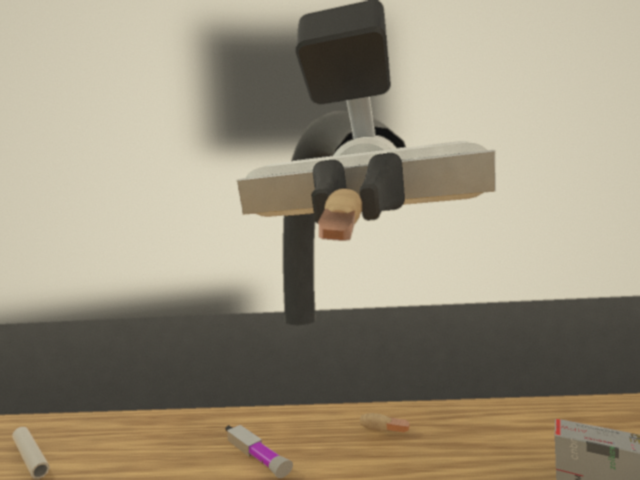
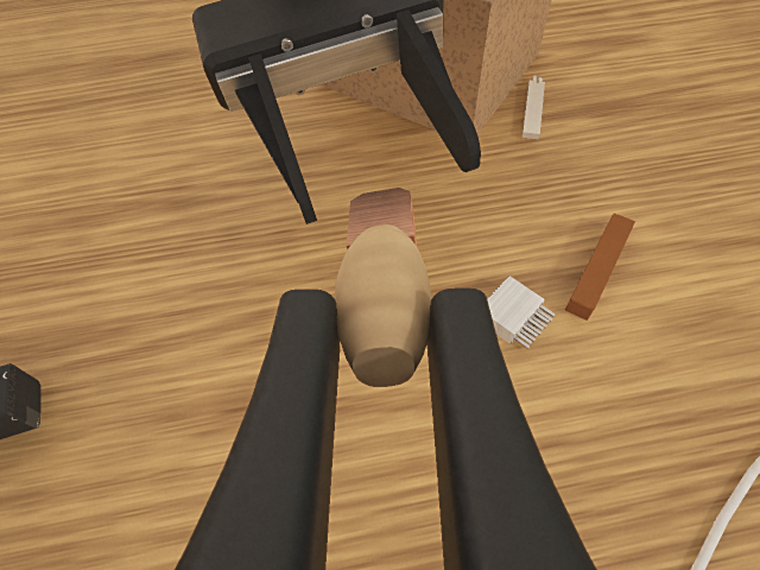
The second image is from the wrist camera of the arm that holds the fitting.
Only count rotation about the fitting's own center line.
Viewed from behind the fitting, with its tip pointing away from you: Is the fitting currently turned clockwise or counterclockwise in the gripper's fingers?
counterclockwise
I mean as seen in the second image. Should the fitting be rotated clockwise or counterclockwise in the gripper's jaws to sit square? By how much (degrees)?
clockwise, 10 degrees
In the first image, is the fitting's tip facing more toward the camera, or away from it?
toward
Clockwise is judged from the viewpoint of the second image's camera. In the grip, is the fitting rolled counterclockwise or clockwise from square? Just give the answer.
counterclockwise
